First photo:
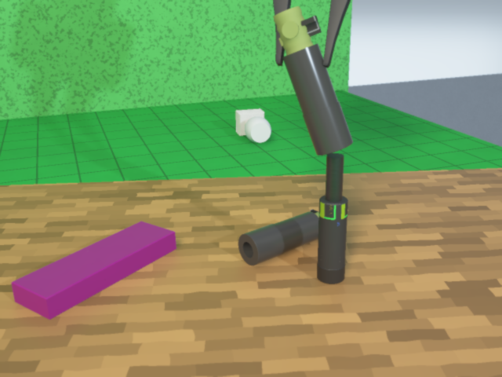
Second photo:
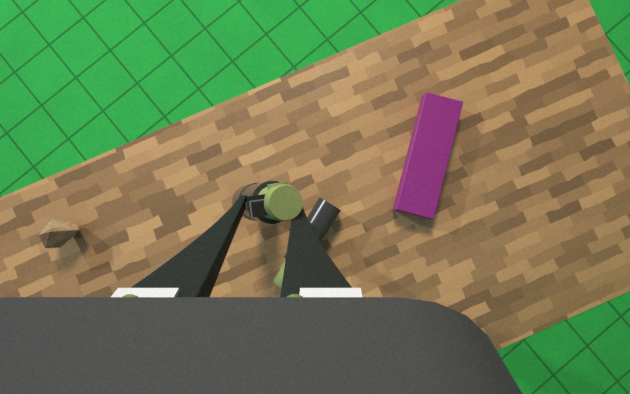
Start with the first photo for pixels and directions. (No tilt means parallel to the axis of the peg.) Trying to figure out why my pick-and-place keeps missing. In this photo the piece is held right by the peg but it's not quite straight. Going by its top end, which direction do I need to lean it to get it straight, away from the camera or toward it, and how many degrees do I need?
Toward the camera, 6°

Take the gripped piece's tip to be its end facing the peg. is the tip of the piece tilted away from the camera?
no

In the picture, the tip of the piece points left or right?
right

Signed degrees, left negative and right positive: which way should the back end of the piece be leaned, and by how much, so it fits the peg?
+21°

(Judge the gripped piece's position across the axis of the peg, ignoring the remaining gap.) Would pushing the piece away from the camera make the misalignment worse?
No

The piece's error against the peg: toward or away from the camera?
Toward
